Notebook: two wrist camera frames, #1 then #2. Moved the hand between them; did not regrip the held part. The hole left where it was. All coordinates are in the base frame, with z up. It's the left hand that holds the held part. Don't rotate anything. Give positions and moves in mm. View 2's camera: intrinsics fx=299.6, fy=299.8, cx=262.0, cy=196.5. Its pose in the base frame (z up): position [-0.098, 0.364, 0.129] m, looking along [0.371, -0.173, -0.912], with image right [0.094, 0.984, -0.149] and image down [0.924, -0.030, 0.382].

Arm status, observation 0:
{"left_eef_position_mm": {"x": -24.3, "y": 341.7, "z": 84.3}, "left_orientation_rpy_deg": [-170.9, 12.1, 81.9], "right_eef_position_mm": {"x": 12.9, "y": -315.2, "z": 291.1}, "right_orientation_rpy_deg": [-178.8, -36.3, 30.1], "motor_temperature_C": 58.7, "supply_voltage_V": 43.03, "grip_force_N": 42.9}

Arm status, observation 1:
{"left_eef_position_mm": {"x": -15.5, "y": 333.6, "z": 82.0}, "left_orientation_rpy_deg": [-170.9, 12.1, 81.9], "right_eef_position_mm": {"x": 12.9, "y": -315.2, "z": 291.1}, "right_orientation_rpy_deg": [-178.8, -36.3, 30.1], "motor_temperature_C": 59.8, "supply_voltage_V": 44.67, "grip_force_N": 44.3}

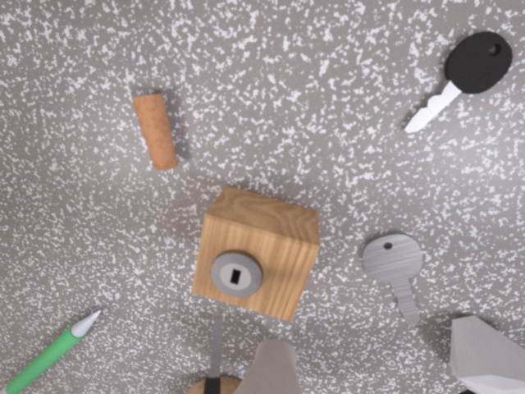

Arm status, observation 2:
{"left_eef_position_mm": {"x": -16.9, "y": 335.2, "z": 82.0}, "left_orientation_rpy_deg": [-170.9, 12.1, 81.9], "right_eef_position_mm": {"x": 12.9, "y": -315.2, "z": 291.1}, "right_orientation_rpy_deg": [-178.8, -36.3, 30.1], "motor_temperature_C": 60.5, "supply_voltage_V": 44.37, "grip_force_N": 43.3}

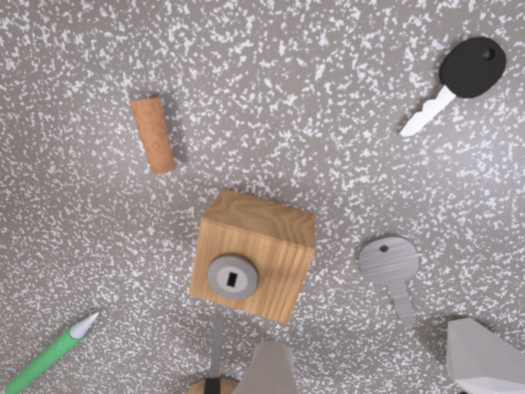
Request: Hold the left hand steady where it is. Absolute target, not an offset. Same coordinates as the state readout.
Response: {"x": -16.9, "y": 335.2, "z": 82.0}
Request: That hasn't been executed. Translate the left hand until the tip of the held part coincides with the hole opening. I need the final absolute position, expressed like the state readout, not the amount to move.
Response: {"x": -20.1, "y": 336.2, "z": 65.6}
